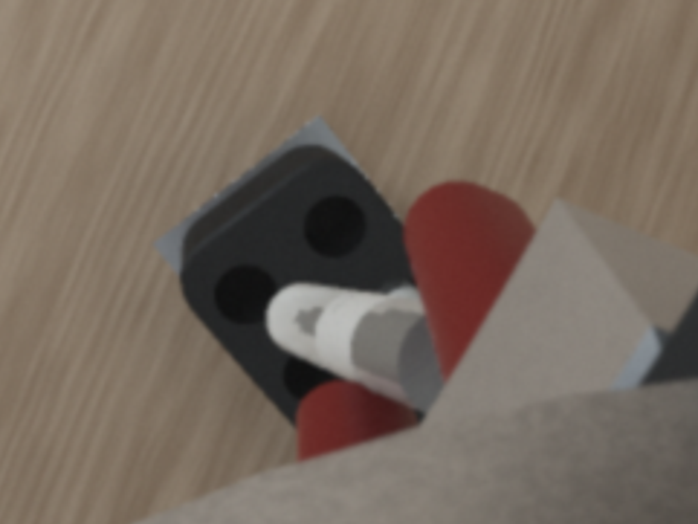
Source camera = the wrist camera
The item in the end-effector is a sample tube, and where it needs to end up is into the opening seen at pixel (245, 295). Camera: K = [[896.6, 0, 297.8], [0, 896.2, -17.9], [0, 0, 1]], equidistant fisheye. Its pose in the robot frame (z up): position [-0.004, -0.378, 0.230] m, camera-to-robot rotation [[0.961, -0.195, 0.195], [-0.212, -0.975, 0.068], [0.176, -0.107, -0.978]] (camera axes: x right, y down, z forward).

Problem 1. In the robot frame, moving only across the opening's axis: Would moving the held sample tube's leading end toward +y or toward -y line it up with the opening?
-y
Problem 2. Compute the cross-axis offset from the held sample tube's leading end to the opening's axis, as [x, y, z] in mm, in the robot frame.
[-8.5, -12.5, -0.9]
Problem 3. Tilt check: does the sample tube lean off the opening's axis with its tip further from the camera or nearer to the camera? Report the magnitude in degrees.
further, 10.4°
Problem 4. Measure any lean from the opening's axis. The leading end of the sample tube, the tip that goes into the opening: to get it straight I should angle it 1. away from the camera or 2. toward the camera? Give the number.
2
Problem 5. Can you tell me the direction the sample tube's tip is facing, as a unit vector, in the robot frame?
[-0.11, -0.16, -0.98]
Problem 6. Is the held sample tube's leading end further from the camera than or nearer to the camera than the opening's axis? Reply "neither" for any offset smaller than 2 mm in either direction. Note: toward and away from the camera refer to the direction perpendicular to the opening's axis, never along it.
nearer
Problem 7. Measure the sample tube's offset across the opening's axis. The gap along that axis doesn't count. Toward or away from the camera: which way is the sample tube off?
Toward the camera
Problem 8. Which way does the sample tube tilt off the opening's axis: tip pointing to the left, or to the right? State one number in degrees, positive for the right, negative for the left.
-10.5
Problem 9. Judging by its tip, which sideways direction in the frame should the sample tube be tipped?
Right
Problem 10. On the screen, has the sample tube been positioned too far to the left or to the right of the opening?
It has been positioned too far to the right.
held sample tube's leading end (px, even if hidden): [300, 318]
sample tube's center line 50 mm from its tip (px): [400, 347]
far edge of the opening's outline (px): [255, 323]
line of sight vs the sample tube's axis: 14.9°
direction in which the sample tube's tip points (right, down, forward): [-0.24, 0.28, 0.93]
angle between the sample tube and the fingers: 28.0°
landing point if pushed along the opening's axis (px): [268, 240]
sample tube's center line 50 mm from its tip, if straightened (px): [351, 435]
